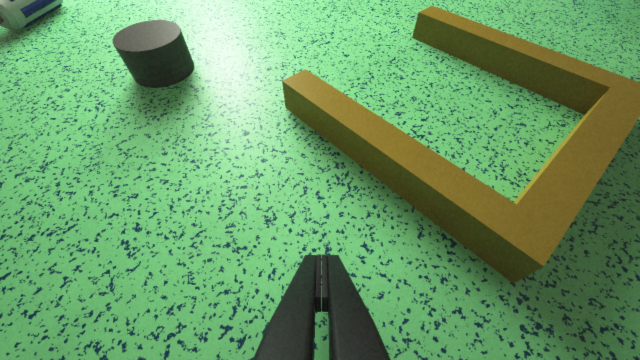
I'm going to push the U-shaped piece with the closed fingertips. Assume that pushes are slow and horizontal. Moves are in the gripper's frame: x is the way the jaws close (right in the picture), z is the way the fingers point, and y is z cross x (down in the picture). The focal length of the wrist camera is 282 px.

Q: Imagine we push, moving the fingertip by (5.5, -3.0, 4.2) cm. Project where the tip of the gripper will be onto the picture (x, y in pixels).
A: (444, 149)

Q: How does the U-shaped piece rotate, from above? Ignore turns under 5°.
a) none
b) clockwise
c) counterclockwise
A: a

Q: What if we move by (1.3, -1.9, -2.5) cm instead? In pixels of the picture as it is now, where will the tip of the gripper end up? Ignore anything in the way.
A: (378, 250)
